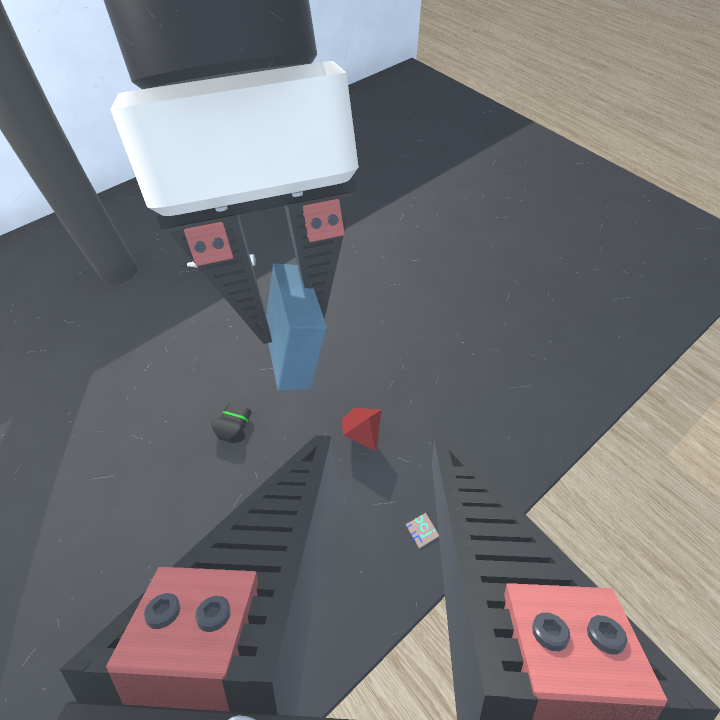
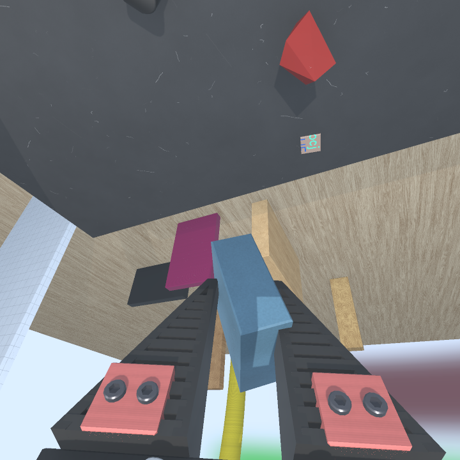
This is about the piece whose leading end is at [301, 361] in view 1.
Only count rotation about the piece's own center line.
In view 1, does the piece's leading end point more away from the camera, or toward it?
toward
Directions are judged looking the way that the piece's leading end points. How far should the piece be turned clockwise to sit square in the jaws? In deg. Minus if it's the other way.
18
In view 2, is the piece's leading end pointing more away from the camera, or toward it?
away
